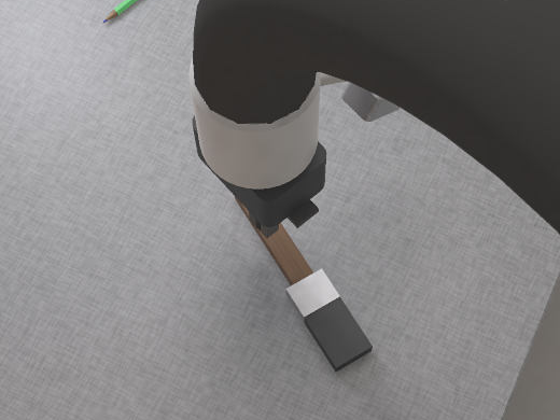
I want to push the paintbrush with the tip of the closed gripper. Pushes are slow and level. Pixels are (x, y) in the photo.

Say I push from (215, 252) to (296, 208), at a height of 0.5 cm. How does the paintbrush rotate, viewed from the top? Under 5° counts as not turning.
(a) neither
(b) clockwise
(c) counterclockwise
b
